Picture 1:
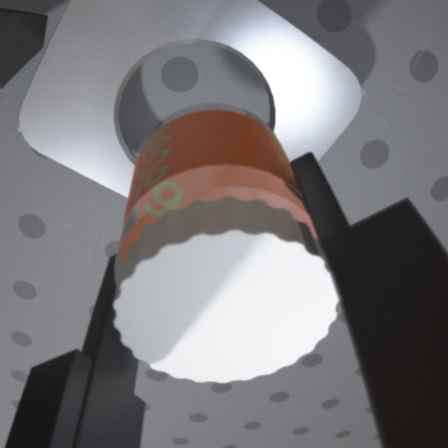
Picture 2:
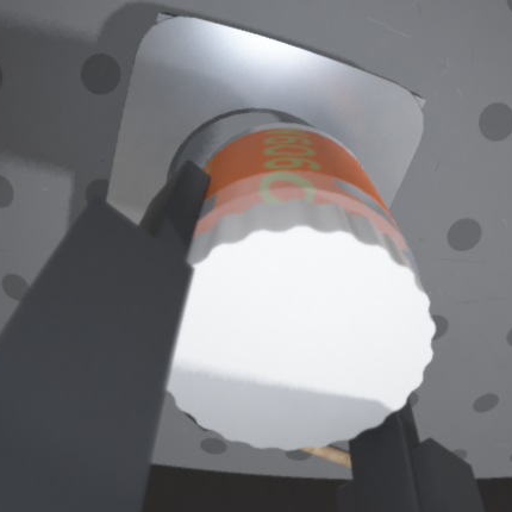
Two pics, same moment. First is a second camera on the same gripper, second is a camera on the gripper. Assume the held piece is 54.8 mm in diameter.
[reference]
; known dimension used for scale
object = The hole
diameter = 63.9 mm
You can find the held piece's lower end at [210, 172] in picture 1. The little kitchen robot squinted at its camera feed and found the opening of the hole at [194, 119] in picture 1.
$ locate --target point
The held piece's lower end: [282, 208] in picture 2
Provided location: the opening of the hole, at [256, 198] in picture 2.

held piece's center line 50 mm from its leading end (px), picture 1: [221, 262]
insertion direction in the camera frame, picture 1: [-0.03, -0.58, 0.81]
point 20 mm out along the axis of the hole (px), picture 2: [254, 222]
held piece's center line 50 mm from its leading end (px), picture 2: [289, 297]
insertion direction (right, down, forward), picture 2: [0.00, -0.55, 0.83]
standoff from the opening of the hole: 27.7 mm
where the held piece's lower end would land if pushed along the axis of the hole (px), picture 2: [281, 176]
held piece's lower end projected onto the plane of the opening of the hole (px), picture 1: [209, 143]

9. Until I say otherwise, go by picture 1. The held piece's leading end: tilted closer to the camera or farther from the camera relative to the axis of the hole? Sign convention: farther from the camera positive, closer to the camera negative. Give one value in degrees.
-2.3

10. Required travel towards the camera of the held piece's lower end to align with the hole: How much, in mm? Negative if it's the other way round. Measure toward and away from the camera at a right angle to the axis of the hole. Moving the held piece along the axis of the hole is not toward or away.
11.1

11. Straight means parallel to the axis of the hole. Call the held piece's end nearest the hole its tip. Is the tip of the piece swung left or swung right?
It's swung left.

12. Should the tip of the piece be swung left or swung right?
It should be swung right.

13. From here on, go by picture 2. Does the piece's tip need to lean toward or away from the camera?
It needs to lean toward the camera.
